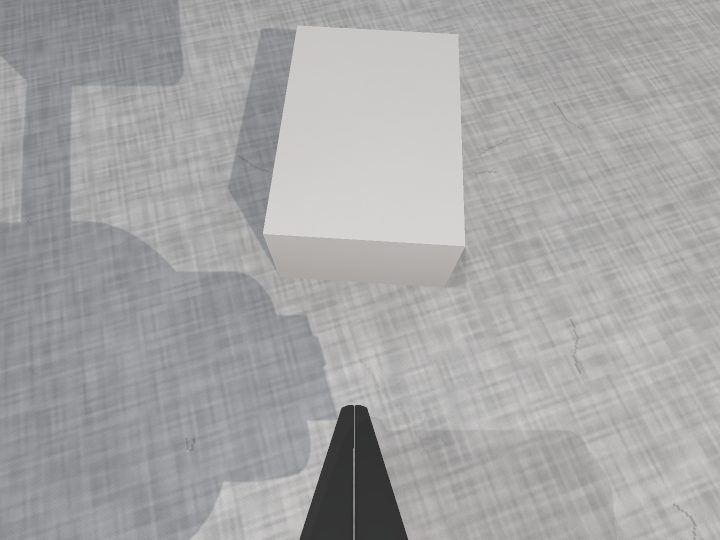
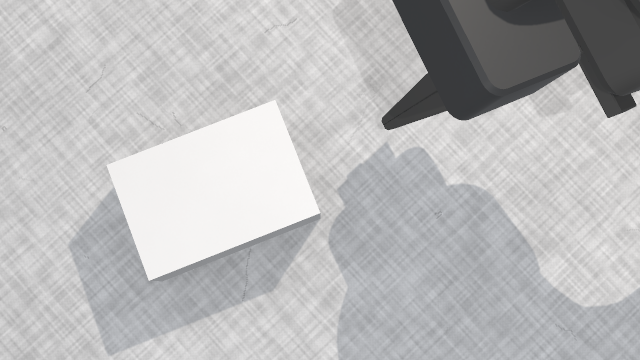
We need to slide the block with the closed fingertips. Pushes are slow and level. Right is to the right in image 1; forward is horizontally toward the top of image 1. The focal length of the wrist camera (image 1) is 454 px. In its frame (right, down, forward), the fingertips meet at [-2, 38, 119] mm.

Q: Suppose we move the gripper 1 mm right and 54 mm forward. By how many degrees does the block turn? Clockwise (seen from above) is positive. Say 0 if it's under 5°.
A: 0
